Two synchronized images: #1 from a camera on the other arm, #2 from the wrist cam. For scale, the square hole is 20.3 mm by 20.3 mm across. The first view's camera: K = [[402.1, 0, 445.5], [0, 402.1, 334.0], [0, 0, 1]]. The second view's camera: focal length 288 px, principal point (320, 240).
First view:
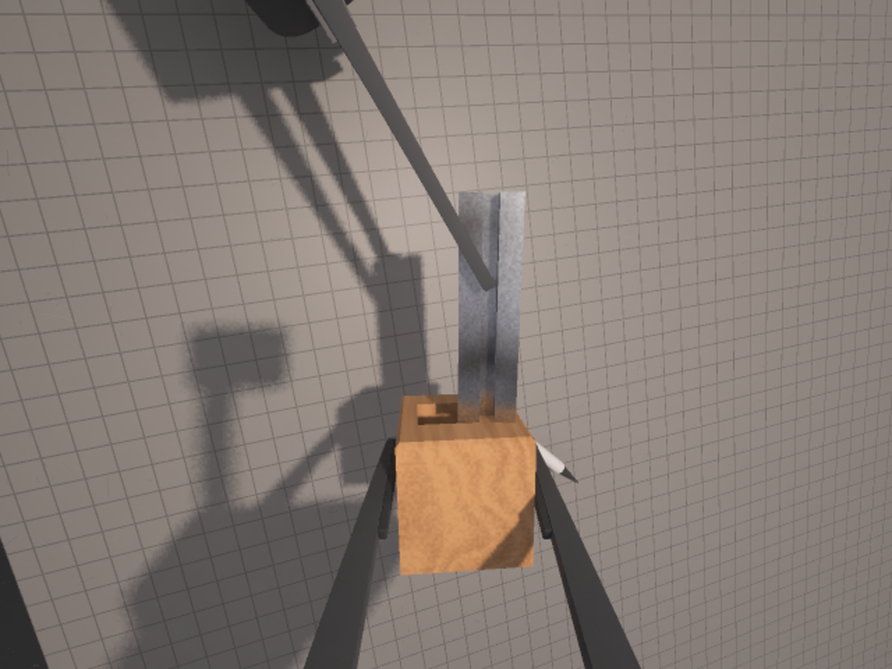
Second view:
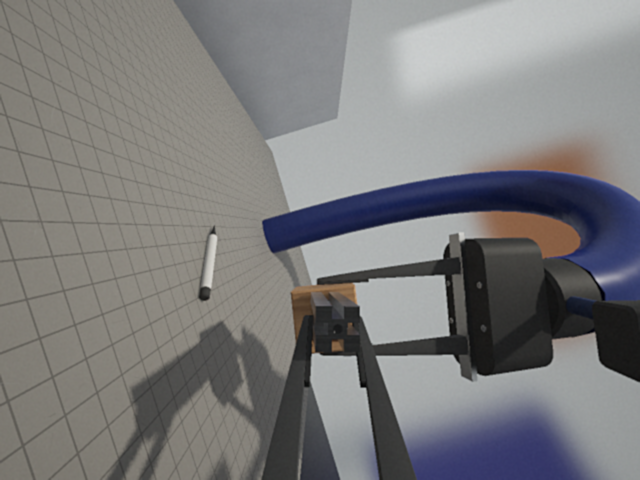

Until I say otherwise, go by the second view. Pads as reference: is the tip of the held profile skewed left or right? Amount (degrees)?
Left, 4 degrees
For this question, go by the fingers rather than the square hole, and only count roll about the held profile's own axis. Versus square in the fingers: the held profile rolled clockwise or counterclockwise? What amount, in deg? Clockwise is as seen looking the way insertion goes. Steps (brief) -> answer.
Across its tip, its midline runs from (310, 306) to (338, 306)
Square in the fingers, that would run from (310, 306) to (338, 306)
So it's rolled about 0°
=> 0 degrees
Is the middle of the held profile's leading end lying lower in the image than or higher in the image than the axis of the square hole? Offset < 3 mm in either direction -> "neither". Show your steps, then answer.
Tip at (324, 306), square hole at (325, 328)
Gap along the axis ≈ 1.0 mm
Pushed straight in, it lands at (324, 306)
Its miss has a component of 22.0 px up in the image
Scale that way ≈ 1.44 px/mm
Offset = 22.0 / 1.44 = 15.3 mm
=> Higher
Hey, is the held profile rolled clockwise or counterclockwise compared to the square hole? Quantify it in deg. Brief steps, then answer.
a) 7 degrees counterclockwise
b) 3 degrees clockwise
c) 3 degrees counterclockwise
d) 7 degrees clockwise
Across its tip, its midline runs from (310, 306) to (338, 306)
Matched to the square hole, that would run from (310, 308) to (338, 304)
So it's rolled about 7° clockwise
=> d
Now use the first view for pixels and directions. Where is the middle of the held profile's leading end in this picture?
(485, 409)
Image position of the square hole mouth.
(444, 412)
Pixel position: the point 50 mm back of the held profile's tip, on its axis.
(488, 275)
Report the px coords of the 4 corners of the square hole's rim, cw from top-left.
(417, 404), (468, 402), (475, 422), (417, 425)
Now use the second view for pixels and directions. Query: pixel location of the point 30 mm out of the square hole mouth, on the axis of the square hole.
(325, 339)
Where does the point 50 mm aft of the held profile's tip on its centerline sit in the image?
(331, 318)
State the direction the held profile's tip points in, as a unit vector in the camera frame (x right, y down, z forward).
[-0.06, 0.10, 0.99]
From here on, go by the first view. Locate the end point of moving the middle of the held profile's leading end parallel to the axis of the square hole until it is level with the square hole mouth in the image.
(485, 412)
